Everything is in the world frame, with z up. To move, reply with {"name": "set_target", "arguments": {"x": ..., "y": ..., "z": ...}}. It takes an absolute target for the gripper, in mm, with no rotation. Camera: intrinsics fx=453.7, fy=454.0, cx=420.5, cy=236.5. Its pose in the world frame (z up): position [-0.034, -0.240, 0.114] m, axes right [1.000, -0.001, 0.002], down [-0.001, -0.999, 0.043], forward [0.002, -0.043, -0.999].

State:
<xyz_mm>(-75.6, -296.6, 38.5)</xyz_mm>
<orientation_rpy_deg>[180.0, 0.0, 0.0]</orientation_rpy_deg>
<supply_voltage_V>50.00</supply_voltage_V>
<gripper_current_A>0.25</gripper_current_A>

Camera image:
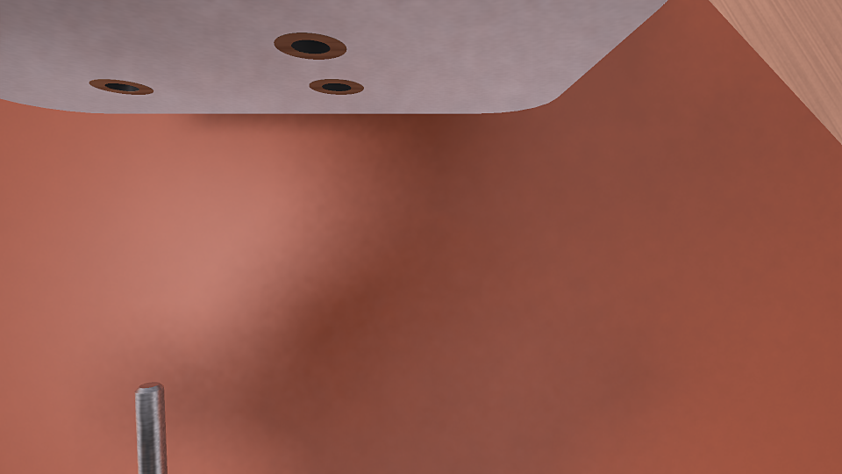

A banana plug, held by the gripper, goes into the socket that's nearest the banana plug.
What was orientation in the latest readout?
[180.0, 0.0, 0.0]
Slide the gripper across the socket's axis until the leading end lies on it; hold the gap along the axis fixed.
{"name": "set_target", "arguments": {"x": -78.5, "y": -296.6, "z": 38.5}}
